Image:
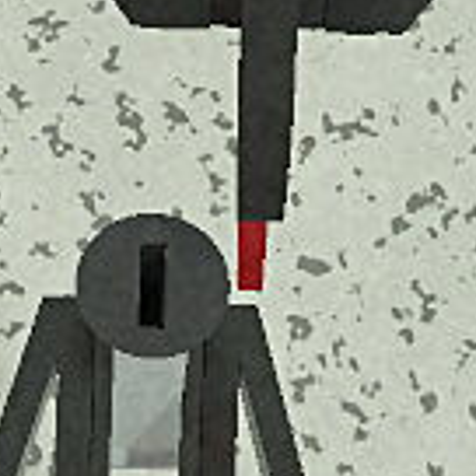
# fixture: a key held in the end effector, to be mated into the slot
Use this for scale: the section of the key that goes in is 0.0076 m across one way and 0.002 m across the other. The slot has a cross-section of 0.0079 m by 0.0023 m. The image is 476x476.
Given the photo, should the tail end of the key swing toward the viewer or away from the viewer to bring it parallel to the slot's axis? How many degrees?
0°
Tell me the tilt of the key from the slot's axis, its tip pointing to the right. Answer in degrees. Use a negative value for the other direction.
3
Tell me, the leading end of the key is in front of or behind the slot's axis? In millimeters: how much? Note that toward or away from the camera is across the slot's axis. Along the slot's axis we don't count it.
In front, 1.7 mm
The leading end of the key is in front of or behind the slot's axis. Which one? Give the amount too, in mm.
In front, 1.7 mm
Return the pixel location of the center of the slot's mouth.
(153, 285)
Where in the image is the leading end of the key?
(249, 262)
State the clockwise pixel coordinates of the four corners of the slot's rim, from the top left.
(141, 242), (167, 243), (165, 328), (138, 327)
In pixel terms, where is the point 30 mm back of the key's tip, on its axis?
(261, 76)
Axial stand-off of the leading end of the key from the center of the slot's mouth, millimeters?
11.6 mm
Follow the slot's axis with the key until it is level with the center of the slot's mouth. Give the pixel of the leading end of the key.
(239, 315)
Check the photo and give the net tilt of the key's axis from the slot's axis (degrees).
3°
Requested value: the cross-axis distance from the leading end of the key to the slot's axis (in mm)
8.0 mm
